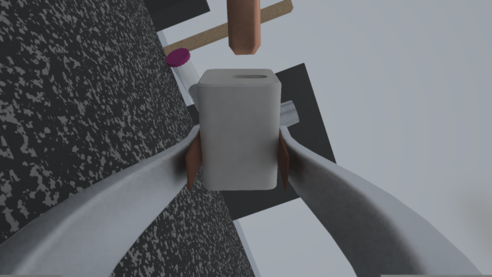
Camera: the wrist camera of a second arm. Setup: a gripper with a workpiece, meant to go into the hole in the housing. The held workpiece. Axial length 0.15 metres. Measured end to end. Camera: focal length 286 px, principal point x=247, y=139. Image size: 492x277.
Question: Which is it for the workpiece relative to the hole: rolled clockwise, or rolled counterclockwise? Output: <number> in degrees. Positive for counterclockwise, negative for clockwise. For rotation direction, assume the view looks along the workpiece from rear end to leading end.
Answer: -9
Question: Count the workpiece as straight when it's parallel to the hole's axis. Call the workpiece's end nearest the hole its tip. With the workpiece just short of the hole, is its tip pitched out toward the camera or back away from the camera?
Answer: Out toward the camera
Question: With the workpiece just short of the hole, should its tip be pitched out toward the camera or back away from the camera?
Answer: Back away from the camera
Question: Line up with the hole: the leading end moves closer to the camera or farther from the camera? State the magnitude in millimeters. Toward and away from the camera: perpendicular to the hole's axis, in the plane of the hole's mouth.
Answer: Unclear from this view: probably between 5 mm closer and 6 mm farther. I'd look again from closer, or from another side.
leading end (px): x=245, y=54
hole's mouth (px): x=248, y=76
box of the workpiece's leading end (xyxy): [235, 54, 254, 55]
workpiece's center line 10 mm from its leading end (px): x=244, y=30
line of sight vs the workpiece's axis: 89 degrees
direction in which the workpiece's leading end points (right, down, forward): [0.03, 0.95, 0.30]
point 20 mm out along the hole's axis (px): x=249, y=29
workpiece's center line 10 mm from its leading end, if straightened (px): x=244, y=30
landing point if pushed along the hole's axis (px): x=245, y=75
